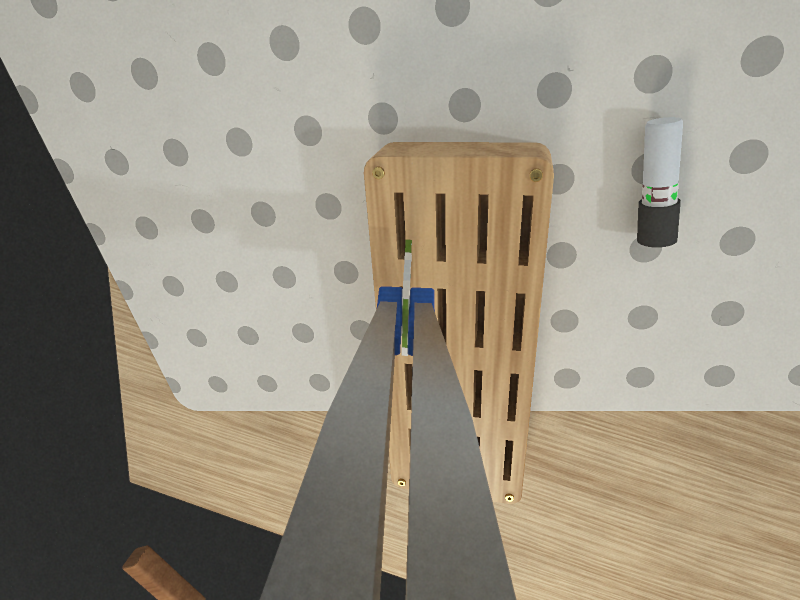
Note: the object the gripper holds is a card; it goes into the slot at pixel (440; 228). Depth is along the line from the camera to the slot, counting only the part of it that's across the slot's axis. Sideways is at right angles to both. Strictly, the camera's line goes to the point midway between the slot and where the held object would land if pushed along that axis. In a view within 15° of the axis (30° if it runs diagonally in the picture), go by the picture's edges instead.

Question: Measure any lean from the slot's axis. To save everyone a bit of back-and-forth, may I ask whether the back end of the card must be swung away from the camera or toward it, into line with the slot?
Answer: Toward

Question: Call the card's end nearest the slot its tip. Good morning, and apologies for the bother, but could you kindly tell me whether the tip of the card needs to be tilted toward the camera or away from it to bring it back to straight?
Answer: Away

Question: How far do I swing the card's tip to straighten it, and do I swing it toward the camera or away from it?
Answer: 5°, away from the camera

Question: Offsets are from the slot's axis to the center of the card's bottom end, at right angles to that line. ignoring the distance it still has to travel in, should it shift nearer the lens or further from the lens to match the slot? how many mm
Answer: nearer the lens, 16.9 mm

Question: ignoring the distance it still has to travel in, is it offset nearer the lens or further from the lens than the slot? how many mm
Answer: further from the lens, 16.9 mm

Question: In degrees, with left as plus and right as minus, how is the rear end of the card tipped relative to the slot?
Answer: -13°

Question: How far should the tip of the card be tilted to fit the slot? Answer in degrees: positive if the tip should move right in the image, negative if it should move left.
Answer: +13°

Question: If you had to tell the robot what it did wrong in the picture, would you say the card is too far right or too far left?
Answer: I'd say it's too far left.

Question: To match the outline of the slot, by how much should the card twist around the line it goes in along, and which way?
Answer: Anticlockwise, 5°.

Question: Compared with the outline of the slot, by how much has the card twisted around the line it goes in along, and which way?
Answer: Clockwise, 5°.
